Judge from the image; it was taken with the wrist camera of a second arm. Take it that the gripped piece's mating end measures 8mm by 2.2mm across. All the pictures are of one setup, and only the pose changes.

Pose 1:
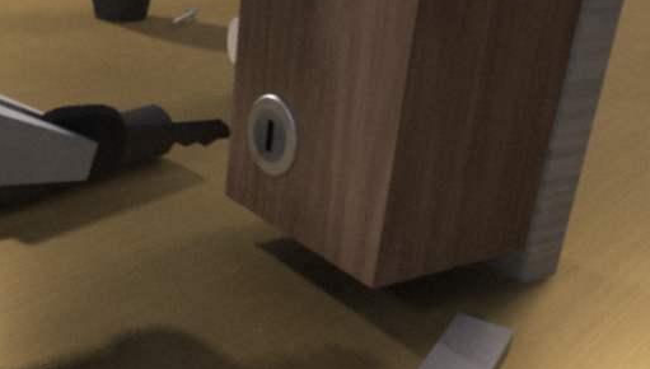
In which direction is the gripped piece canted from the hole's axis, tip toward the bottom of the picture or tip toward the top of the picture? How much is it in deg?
Down, 3°
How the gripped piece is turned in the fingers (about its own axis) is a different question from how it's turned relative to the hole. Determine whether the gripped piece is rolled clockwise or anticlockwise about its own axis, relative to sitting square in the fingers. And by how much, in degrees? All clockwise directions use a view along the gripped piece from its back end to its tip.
Clockwise, 29°
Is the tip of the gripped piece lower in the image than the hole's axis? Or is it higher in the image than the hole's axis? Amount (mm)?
Higher, 2.5 mm
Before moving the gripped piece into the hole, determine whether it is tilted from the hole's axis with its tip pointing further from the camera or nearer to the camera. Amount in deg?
Nearer, 9°
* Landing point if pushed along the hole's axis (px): (260, 127)

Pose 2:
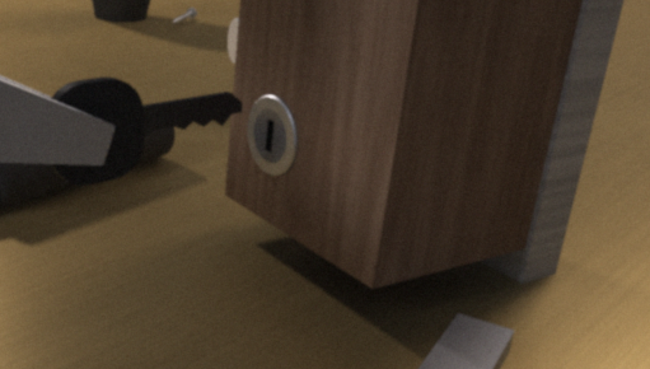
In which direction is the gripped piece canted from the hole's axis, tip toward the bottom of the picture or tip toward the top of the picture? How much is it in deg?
Up, 2°
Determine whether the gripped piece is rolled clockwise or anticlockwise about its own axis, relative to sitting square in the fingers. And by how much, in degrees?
0°
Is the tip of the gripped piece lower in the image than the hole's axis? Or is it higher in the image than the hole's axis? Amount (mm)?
Higher, 8.3 mm
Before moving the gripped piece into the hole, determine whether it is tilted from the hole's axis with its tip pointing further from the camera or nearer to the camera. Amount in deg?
Further, 1°
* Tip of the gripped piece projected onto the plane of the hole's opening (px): (274, 102)

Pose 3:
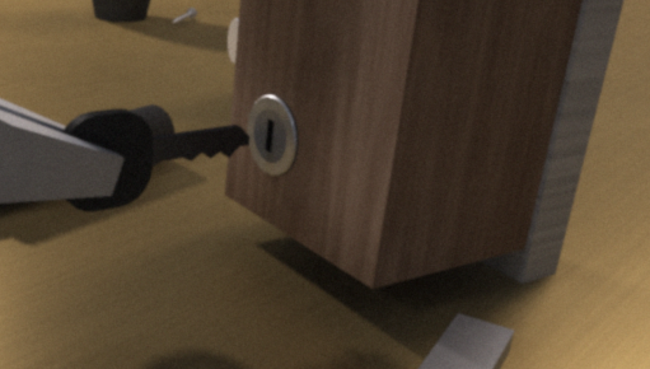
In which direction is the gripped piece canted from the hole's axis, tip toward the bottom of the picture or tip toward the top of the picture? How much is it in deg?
0°
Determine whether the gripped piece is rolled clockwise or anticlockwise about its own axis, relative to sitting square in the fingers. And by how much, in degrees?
0°
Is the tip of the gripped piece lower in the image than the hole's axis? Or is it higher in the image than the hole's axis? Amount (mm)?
0.0 mm
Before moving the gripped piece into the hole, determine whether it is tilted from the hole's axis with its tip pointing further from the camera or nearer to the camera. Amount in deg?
0°
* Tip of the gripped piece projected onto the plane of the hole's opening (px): (269, 136)

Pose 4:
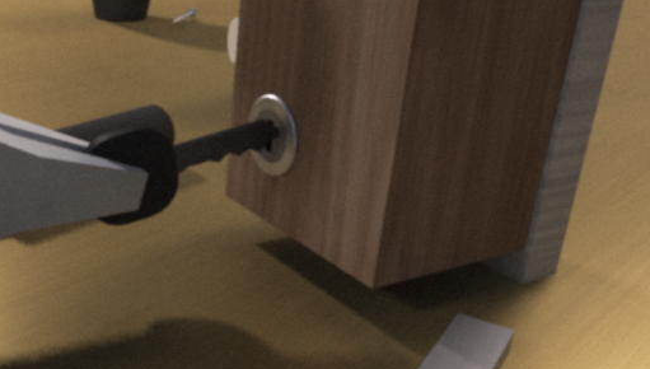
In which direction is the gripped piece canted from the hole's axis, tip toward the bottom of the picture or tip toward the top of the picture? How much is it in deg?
Up, 8°
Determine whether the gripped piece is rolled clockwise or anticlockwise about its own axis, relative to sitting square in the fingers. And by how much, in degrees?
Anticlockwise, 1°
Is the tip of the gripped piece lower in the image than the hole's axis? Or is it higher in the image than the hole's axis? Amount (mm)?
Higher, 0.9 mm
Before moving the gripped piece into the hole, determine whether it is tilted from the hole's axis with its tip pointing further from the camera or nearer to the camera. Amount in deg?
Nearer, 13°
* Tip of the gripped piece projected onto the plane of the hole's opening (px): (278, 131)

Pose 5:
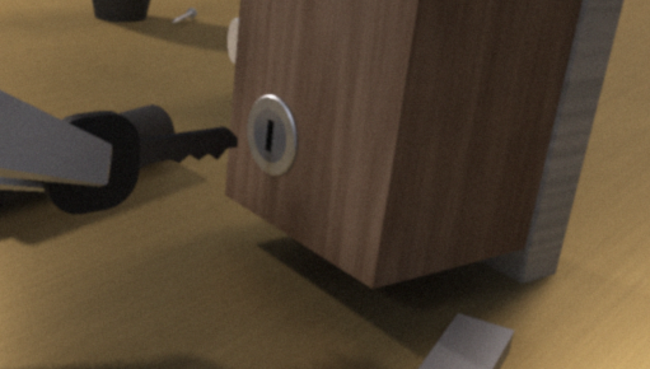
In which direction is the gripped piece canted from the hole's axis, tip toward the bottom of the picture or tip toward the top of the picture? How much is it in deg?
0°
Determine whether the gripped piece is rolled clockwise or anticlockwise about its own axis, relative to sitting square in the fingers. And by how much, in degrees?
Clockwise, 26°
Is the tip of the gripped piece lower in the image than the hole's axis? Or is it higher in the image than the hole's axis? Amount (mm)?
0.0 mm
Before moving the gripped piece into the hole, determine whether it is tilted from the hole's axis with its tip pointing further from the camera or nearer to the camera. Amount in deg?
0°
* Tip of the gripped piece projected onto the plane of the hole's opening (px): (269, 136)

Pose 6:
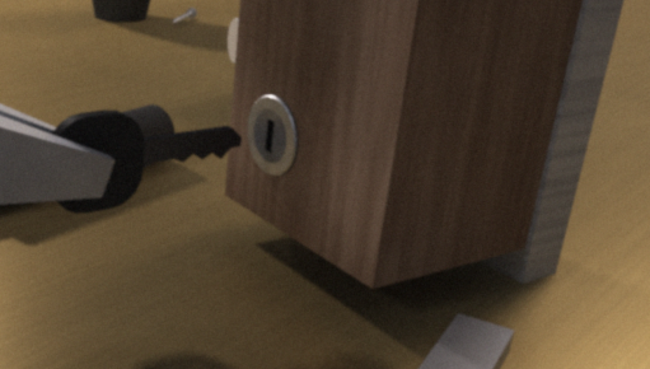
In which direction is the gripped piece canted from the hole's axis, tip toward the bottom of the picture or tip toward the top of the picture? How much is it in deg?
0°
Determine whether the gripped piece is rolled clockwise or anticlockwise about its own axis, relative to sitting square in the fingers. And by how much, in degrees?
0°
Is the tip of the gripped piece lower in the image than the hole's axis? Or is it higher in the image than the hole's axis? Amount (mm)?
0.0 mm
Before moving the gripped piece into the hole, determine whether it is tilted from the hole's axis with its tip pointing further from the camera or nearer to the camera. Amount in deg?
0°
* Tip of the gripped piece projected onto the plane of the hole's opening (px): (269, 135)
